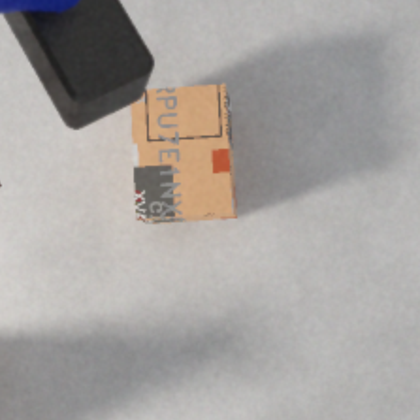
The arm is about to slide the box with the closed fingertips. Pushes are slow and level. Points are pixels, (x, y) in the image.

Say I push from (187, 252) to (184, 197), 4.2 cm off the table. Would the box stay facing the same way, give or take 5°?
Yes
